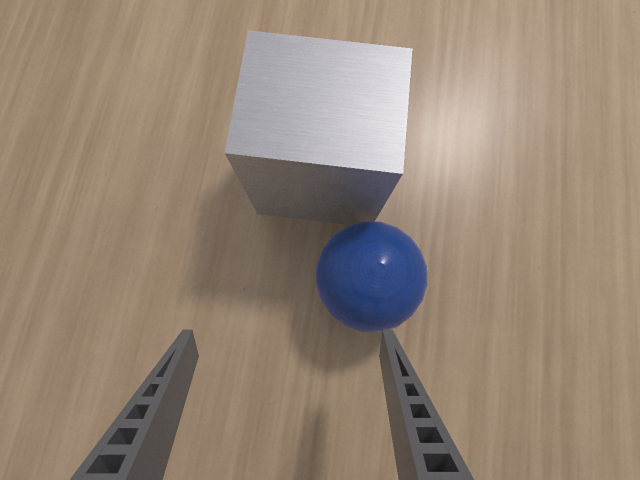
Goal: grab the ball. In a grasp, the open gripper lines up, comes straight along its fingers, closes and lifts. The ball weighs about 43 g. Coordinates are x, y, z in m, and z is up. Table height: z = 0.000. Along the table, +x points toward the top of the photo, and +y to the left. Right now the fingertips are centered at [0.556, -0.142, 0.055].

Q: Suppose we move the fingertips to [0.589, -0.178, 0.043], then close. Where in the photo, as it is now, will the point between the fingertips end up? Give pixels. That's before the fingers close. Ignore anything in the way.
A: [378, 261]

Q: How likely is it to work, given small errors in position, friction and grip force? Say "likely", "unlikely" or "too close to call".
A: too close to call
